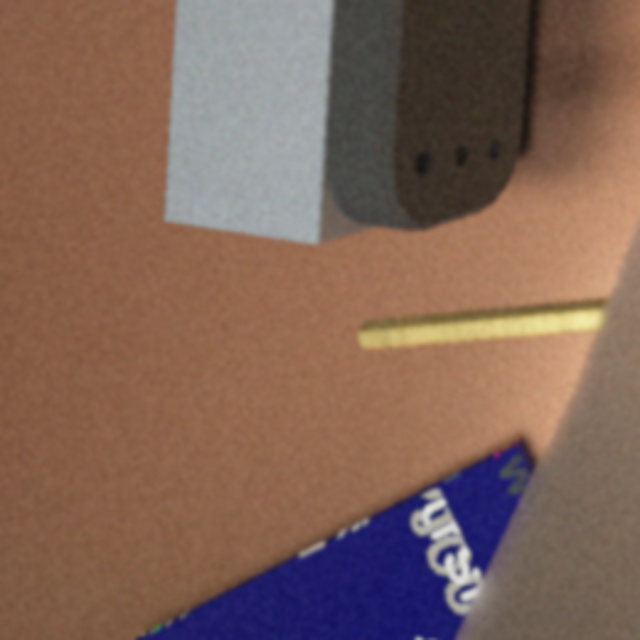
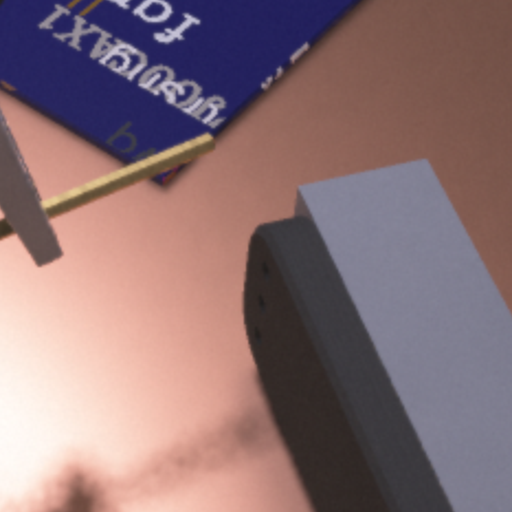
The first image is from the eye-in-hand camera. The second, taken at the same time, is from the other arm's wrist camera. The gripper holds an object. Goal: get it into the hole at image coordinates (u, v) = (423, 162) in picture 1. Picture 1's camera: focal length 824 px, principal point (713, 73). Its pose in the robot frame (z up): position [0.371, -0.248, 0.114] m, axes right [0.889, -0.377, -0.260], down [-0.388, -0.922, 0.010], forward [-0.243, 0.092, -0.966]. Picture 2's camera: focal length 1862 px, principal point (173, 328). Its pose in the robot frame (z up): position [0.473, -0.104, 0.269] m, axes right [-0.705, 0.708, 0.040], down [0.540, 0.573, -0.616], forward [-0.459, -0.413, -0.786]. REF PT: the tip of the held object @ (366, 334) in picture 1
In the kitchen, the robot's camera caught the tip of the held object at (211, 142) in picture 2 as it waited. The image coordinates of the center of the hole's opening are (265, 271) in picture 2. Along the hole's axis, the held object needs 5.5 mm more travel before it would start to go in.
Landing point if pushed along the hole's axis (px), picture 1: (326, 327)

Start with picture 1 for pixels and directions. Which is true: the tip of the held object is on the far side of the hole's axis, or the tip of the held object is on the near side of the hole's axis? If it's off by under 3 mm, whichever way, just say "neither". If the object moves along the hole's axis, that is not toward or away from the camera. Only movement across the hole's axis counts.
Near side

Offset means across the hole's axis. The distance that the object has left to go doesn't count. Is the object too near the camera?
Yes
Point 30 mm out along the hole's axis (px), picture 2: (103, 307)
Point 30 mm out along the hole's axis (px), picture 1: (631, 188)
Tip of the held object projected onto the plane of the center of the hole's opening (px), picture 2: (240, 136)
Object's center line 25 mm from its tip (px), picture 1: (565, 317)

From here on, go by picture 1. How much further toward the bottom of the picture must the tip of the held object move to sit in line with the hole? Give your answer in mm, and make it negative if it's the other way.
-21.3

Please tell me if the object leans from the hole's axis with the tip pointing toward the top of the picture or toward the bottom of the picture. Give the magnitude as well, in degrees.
Down, 13°

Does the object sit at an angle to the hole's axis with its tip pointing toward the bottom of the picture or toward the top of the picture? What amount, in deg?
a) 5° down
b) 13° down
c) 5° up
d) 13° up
b

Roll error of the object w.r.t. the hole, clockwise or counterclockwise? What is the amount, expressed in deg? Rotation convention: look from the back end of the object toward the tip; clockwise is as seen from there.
Can't tell exactly from this view: probably between 9° clockwise and 27° counterclockwise. A closer look or another angle would help.

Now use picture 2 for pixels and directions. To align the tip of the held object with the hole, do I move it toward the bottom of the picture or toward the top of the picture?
Down

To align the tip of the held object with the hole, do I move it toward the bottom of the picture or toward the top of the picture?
Down
